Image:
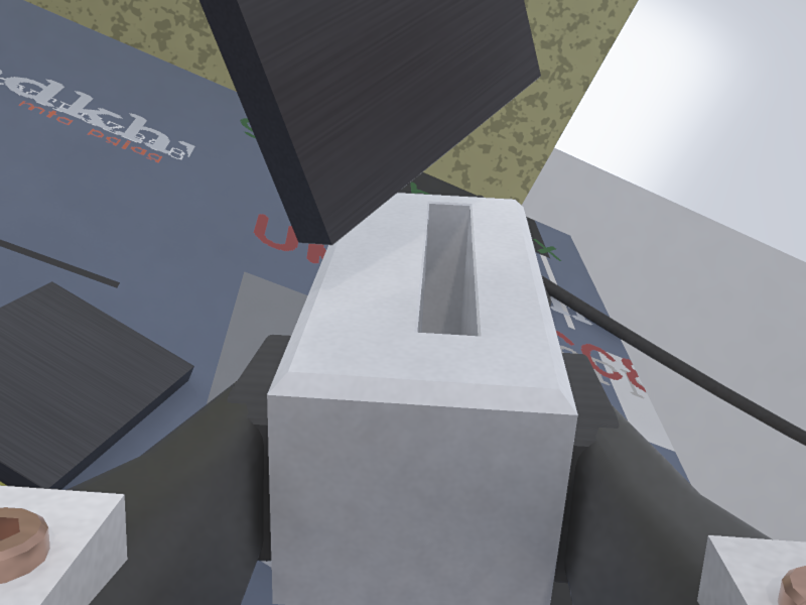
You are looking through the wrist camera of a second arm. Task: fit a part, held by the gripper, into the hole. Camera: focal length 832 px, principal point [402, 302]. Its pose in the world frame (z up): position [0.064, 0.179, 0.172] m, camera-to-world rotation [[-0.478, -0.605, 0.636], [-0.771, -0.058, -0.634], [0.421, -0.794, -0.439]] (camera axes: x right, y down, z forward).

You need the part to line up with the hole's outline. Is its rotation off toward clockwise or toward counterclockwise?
It's off toward clockwise.

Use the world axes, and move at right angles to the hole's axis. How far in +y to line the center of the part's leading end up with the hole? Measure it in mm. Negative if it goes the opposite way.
-2

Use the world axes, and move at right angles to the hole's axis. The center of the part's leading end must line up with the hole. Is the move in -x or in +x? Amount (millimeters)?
1 mm -x

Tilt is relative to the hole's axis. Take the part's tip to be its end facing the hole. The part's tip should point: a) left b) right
a

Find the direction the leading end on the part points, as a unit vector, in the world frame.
[-0.34, -0.58, -0.74]

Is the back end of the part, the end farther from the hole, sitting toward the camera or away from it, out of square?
Toward the camera

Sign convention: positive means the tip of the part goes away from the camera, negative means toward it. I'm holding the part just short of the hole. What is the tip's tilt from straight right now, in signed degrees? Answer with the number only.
8

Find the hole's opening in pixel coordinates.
[448, 255]

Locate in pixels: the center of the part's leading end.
[434, 150]

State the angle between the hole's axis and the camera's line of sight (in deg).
70

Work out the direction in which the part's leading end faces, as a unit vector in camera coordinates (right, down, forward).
[0.29, 0.83, 0.47]

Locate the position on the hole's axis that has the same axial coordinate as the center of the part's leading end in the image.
[456, 151]
